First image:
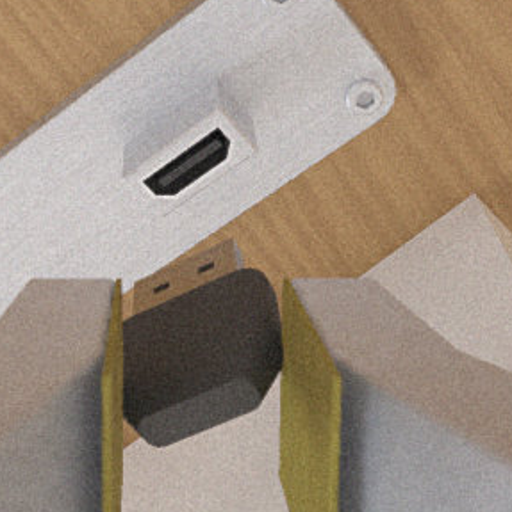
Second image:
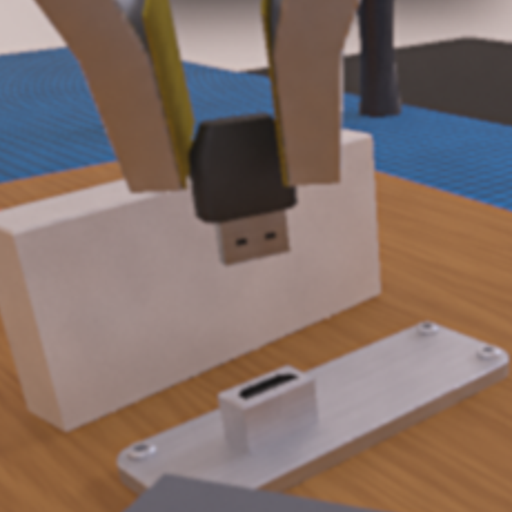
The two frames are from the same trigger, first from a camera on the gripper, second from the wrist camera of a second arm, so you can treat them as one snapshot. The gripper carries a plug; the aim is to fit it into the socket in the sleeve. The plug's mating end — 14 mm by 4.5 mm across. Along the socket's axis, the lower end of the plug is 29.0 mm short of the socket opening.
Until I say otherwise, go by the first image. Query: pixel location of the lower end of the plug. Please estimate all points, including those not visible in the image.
(190, 271)
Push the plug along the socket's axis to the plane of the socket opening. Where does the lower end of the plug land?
(184, 164)
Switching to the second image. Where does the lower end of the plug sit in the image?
(253, 256)
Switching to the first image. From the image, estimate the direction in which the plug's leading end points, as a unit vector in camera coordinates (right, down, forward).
[0.00, -0.49, 0.87]
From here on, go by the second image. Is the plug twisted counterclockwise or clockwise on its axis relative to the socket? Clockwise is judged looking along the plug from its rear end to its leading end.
Clockwise
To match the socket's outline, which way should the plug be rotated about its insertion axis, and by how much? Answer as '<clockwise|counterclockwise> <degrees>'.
counterclockwise 11
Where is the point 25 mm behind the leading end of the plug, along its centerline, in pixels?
(237, 127)
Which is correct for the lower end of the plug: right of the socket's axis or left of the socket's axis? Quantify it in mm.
Right, 1 mm
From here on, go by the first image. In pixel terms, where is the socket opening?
(190, 165)
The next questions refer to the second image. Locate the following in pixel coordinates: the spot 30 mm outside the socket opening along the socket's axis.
(249, 251)
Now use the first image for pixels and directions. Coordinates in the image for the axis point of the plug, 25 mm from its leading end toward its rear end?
(198, 404)
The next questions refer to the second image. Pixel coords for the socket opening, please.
(266, 385)
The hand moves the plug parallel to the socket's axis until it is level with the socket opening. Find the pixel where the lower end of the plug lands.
(270, 385)
